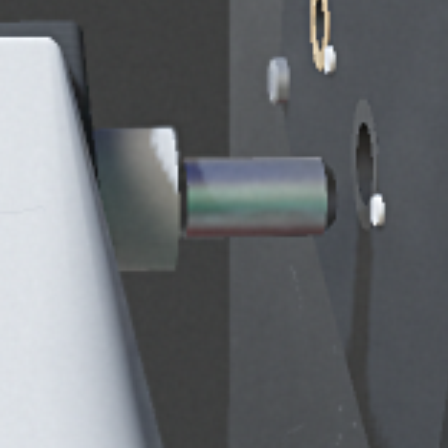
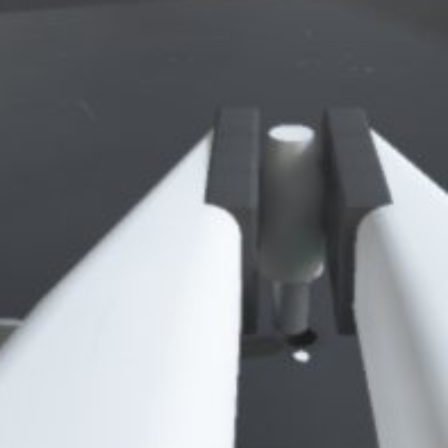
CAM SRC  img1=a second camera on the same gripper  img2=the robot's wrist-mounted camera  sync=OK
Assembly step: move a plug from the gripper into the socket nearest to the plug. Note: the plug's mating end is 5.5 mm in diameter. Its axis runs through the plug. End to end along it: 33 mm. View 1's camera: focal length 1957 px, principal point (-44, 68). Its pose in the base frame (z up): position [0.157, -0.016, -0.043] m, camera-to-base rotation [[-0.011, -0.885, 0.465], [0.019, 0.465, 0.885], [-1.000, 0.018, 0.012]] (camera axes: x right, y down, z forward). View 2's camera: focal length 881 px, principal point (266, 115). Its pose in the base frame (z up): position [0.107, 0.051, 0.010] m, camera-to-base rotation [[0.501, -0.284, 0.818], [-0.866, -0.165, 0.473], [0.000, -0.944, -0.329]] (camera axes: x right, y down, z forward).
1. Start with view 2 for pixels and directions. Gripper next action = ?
Move the plug 0.1 cm right and 0.2 cm away from the camera. Then slide it straight in.
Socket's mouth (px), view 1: (365, 163)
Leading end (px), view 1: (331, 195)
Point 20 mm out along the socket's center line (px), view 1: (75, 168)
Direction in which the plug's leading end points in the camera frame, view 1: [1.00, -0.02, -0.01]
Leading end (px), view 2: (289, 329)
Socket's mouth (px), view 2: (299, 336)
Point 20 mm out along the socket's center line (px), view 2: (300, 223)
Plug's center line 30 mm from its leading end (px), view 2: (291, 150)
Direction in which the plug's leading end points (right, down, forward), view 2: [0.00, 0.94, 0.33]
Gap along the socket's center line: 0.2 cm
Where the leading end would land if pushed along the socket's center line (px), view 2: (289, 342)
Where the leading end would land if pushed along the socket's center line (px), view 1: (367, 195)
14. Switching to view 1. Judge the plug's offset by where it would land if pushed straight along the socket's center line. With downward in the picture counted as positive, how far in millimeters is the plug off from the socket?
+2 mm
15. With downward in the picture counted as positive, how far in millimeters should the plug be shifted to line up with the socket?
-2 mm
